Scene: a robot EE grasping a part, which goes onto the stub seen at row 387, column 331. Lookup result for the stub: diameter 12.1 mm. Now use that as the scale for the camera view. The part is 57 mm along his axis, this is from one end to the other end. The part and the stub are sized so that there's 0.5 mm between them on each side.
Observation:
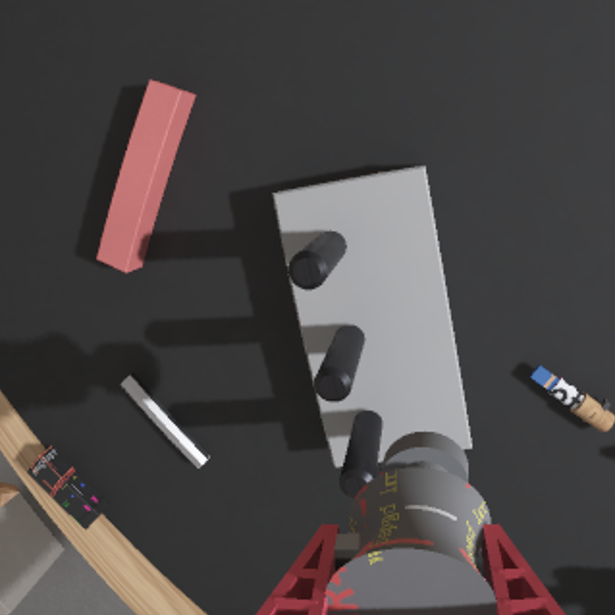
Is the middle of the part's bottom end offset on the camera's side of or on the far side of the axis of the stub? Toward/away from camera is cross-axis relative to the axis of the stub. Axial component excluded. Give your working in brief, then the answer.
Leading end at (425, 467), stub at (331, 387)
Gap along the axis ≈ 28.0 mm
Pushed straight on, it lands at (424, 423)
Its miss has a component of 21.5 px away from the camera
Scale that way ≈ 2.83 px/mm
Offset = 21.5 / 2.83 = 7.6 mm
=> far side
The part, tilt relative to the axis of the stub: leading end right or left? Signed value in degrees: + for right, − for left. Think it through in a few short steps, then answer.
Leading end at (425, 467)
50 mm back along its center line: (412, 589)
If it were straight, that would be at (427, 588)
The difference has a component of 14.7 px left
At about 4.99 px/mm, that's 14.7 / 4.99 = 2.9 mm
Its tail end leans asin(2.9 / 50) = 3° that way, so its leading end points right
=> +3
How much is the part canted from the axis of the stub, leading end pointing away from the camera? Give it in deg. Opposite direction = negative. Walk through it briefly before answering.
If it were straight, the part would be seen about 31° from end-on
It's seen about 31° from end-on
Its tail end leans 31 - 31 = 0°
=> 0
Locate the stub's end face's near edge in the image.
(333, 375)
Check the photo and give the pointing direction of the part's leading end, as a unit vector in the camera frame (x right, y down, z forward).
[0.07, -0.12, 0.99]
